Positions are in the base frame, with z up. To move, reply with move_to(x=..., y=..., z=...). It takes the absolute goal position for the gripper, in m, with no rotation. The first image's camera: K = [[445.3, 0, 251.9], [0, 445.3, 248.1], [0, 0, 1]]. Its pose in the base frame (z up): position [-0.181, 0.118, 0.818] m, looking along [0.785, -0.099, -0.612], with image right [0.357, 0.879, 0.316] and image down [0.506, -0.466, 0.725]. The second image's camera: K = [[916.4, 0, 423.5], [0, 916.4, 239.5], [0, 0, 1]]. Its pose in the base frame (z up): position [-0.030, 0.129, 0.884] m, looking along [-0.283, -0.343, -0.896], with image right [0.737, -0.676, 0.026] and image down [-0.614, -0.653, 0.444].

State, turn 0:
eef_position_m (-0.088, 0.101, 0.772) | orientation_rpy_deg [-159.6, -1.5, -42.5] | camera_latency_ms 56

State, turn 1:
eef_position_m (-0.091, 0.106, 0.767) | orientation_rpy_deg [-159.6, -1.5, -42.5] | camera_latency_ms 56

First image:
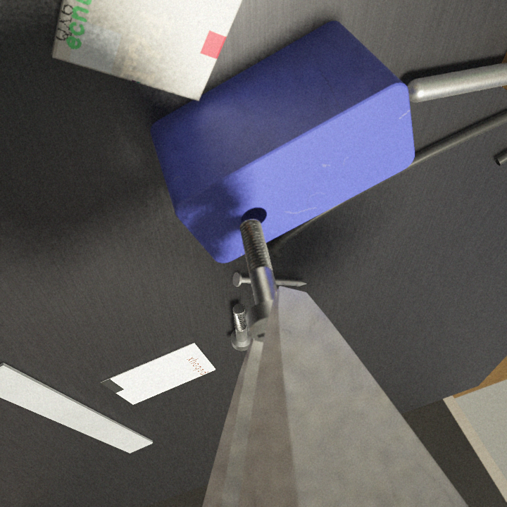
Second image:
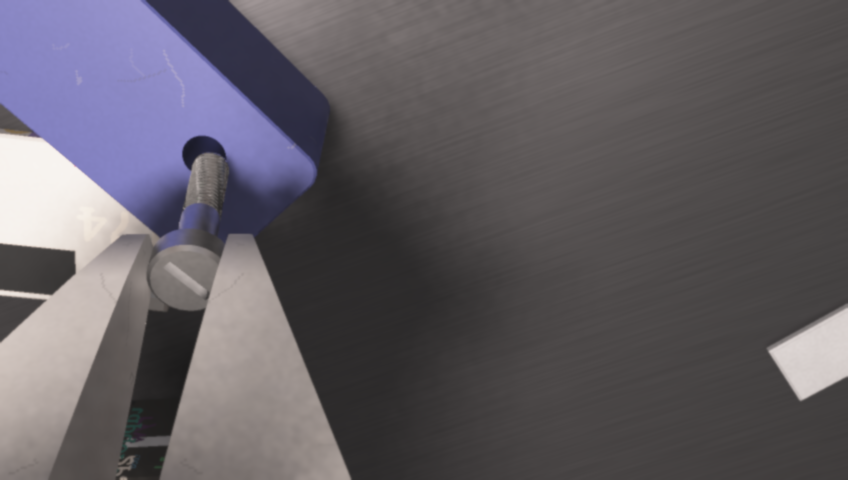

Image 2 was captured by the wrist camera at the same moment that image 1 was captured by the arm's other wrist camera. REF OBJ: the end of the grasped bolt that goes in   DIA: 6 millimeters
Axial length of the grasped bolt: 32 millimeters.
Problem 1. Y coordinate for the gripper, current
0.106 m
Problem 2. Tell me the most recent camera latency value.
56 ms
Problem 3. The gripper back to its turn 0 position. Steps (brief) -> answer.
Now at (-0.091, 0.106, 0.767)
Move by (0.003, -0.005, 0.005)
x: -0.091 + 0.003 = -0.088
y: 0.106 - 0.005 = 0.101
z: 0.767 + 0.005 = 0.772
=> move_to(x=-0.088, y=0.101, z=0.772)
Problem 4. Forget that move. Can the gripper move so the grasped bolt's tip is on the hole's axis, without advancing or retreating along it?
move_to(x=-0.091, y=0.108, z=0.767)
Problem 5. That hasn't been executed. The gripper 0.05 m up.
move_to(x=-0.091, y=0.106, z=0.817)
